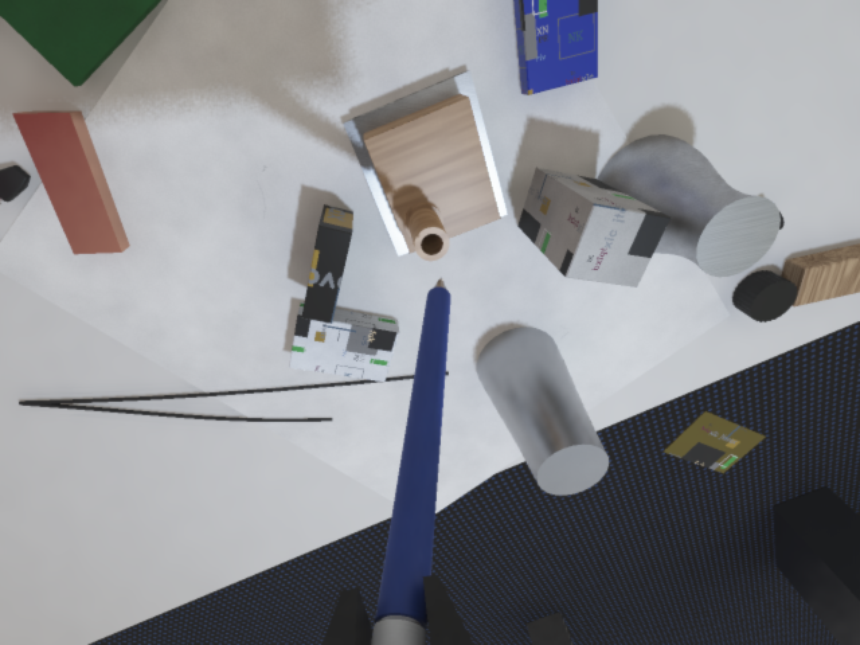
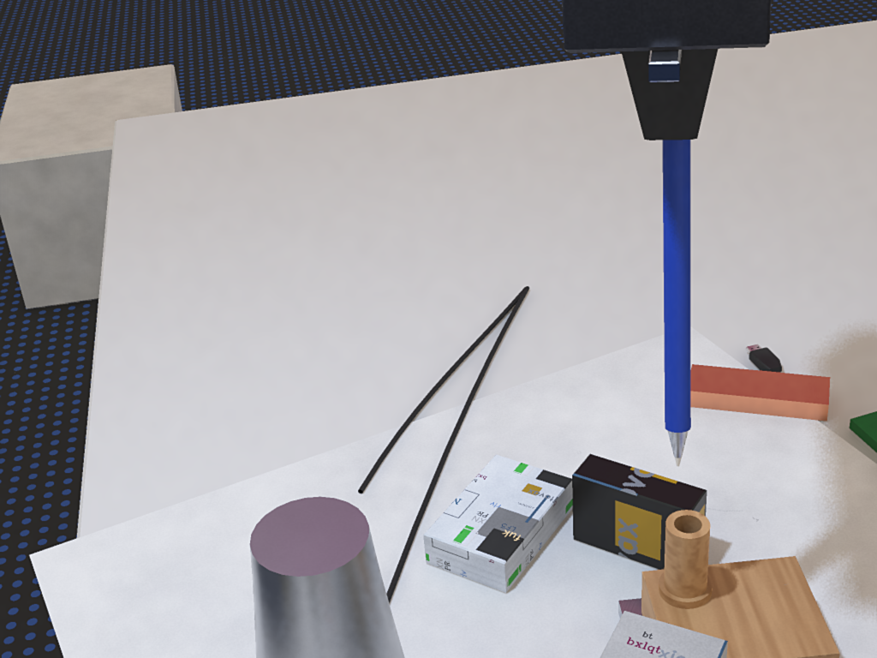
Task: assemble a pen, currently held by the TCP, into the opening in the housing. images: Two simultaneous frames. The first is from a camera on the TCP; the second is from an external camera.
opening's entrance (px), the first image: (432, 244)
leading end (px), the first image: (441, 278)
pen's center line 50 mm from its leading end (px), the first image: (432, 349)
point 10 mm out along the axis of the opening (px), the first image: (435, 252)
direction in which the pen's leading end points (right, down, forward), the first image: [0.09, -0.57, 0.82]
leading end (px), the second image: (678, 466)
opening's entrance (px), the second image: (688, 524)
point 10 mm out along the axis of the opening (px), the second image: (688, 504)
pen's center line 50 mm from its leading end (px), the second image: (677, 341)
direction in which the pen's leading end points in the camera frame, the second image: [0.07, 0.94, 0.33]
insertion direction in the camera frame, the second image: [0.07, 0.85, 0.52]
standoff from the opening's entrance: 28 mm
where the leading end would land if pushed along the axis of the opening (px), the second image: (675, 522)
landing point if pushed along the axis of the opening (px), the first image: (432, 253)
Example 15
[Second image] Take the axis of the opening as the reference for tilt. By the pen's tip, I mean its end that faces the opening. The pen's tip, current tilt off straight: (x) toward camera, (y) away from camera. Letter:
x
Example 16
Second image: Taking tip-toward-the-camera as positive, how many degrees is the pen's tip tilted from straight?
12.2 degrees
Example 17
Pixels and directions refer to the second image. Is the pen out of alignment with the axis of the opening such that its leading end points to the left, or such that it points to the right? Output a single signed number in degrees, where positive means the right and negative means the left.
+2.2
